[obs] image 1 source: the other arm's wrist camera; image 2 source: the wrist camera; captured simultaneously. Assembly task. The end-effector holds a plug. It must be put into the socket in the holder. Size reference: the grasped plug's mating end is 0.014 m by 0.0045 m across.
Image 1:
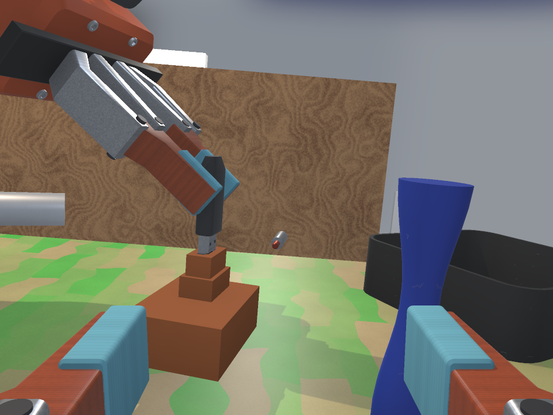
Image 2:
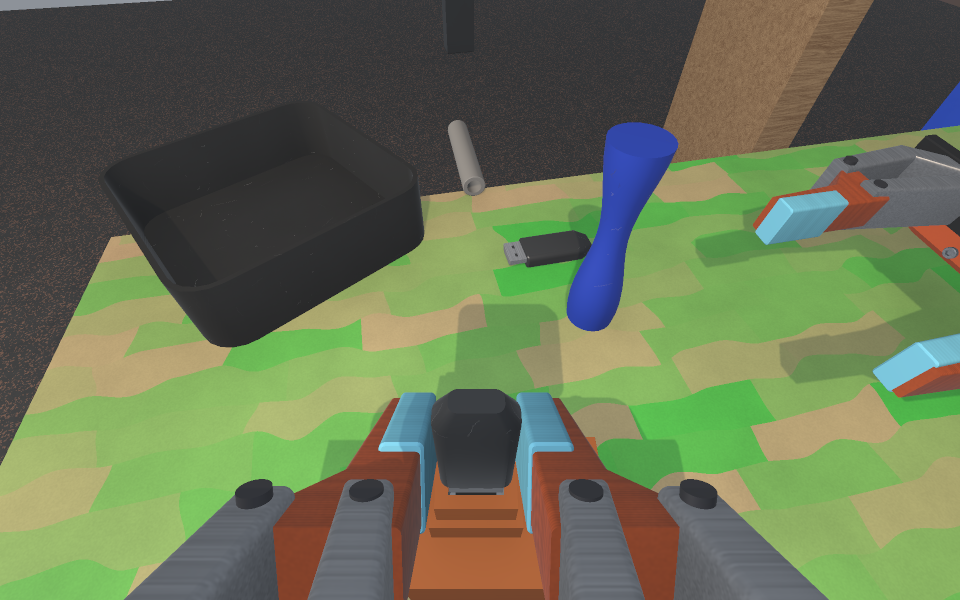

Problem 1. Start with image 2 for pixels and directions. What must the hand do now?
It's lined up and straight, so guide it straight in.
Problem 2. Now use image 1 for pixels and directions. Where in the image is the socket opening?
(207, 251)
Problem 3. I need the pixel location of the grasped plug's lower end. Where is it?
(207, 250)
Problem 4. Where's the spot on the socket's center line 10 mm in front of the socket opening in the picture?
(208, 230)
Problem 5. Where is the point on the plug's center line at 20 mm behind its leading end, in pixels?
(210, 209)
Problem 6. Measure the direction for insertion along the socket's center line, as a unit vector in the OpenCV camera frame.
[-0.08, 0.99, 0.15]
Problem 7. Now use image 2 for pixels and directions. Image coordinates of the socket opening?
(476, 484)
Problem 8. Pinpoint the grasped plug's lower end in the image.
(476, 484)
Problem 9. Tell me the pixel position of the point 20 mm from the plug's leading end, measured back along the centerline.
(476, 454)
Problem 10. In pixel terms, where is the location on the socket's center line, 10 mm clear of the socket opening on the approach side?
(476, 471)
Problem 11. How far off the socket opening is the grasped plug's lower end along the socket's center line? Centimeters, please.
0.02 cm
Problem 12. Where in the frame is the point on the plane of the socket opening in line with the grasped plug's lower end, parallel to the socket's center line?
(476, 484)
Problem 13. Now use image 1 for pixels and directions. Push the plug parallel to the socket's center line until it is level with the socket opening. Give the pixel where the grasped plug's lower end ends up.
(207, 251)
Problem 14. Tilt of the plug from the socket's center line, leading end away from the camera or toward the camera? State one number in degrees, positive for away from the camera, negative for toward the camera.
0
